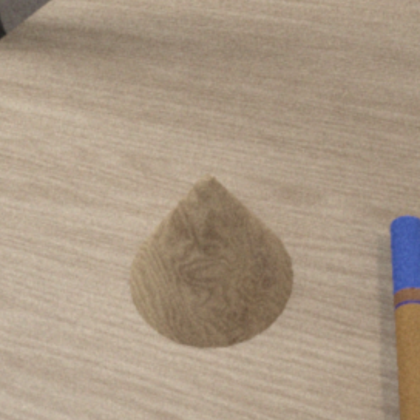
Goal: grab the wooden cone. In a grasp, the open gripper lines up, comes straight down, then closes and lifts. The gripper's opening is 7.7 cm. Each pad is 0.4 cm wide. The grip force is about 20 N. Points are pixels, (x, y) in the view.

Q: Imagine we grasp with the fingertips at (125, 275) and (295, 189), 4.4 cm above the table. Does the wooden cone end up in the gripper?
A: No
